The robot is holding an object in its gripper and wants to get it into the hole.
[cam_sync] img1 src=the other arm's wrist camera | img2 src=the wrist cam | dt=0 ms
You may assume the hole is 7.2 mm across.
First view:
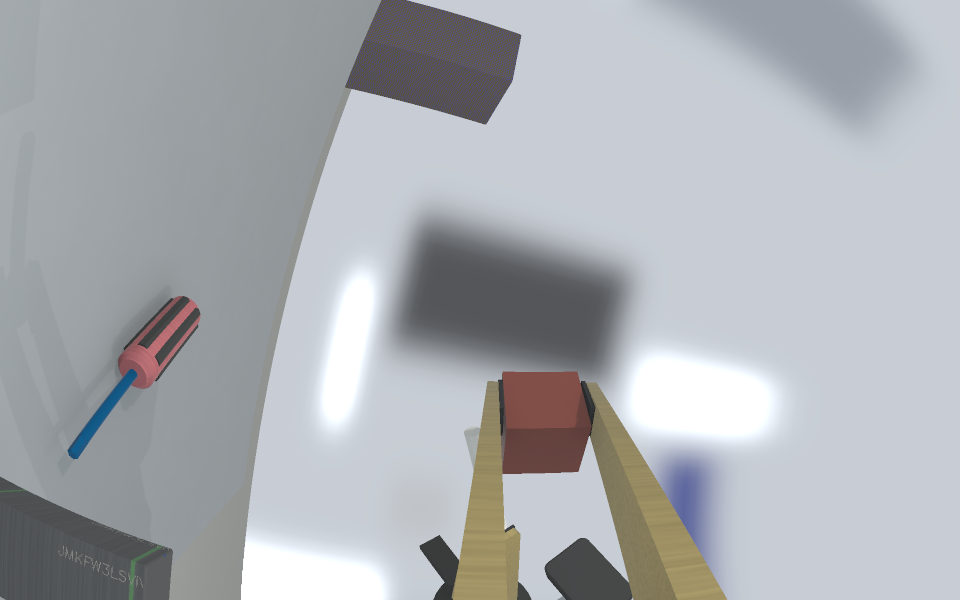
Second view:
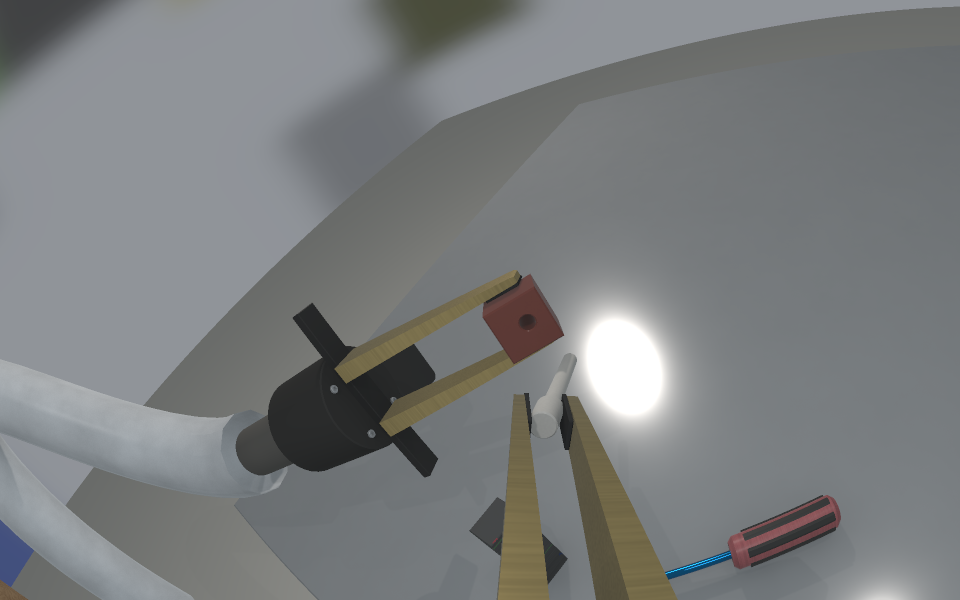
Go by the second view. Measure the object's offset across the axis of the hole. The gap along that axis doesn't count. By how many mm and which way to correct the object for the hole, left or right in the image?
13.3 mm left
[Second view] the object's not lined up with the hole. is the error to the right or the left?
to the right
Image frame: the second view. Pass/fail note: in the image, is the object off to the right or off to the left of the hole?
Off to the right
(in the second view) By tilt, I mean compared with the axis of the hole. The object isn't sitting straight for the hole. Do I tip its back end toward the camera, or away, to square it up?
Away
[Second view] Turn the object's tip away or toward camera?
toward
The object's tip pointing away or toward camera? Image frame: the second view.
away
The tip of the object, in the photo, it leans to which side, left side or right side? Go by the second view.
right
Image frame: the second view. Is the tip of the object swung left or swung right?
It's swung right.
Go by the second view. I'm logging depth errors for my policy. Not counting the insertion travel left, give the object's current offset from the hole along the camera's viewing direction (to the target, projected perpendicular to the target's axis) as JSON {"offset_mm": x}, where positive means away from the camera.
{"offset_mm": 21.3}
